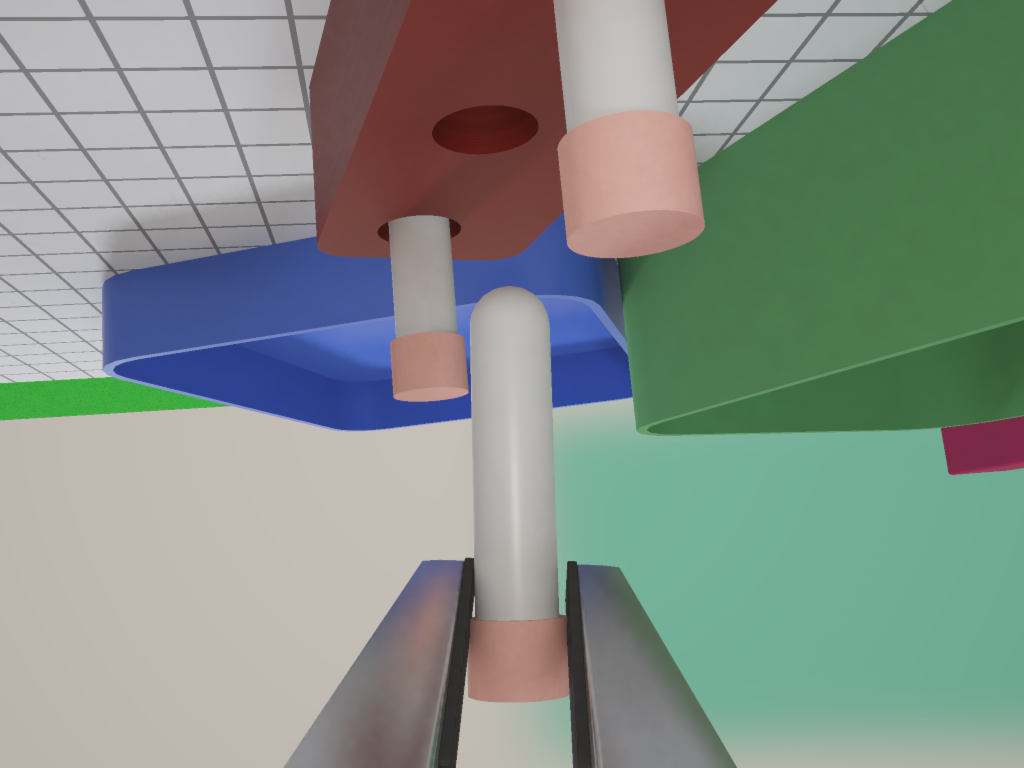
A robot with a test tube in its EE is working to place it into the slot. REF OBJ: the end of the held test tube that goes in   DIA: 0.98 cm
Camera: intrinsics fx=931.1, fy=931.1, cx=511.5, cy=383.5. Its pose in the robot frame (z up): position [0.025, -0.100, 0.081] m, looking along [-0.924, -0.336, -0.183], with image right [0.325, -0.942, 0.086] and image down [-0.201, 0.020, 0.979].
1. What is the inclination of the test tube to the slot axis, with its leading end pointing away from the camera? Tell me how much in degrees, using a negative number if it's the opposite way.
0
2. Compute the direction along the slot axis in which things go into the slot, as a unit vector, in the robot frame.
[0.00, 0.00, -1.00]
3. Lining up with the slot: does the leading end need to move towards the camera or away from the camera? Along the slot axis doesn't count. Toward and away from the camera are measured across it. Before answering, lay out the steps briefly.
Leading end at (508, 288), slot at (485, 131)
Gap along the axis ≈ 20.4 mm
Pushed straight in, it lands at (495, 134)
Its miss has a component of 4.5 px away from the camera
Scale that way ≈ 3.54 px/mm
Offset = 4.5 / 3.54 = 1.3 mm
Answer: Towards
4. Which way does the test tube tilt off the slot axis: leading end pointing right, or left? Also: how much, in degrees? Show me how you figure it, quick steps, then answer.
Leading end at (508, 288)
30 mm back along its center line: (515, 534)
If it were straight, that would be at (530, 533)
The difference has a component of 15.4 px left
At about 8.49 px/mm, that's 15.4 / 8.49 = 1.8 mm
Its tail end leans asin(1.8 / 30) = 3° that way, so its leading end points right
Answer: 3° right
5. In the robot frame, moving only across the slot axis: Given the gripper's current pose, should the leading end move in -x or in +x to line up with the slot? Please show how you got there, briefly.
Move right ≈ -1.2 mm, along [0.34, -0.94, 0.00]
Move away from the camera ≈ -1.3 mm, along [-0.94, -0.34, 0.00]
x: -1.2 × 0.34 + -1.3 × -0.94 = 0.8 mm
Answer: +x
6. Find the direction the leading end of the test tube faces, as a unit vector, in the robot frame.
[0.03, -0.05, -1.00]
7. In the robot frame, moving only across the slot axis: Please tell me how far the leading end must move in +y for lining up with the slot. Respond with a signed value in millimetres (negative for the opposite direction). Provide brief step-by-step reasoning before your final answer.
Move right ≈ -1.2 mm, along [0.34, -0.94, 0.00]
Move away from the camera ≈ -1.3 mm, along [-0.94, -0.34, 0.00]
y: -1.2 × -0.94 + -1.3 × -0.34 = 1.6 mm
Answer: 1.6
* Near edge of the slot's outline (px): (483, 105)
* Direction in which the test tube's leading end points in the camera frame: [-0.03, -0.98, 0.17]
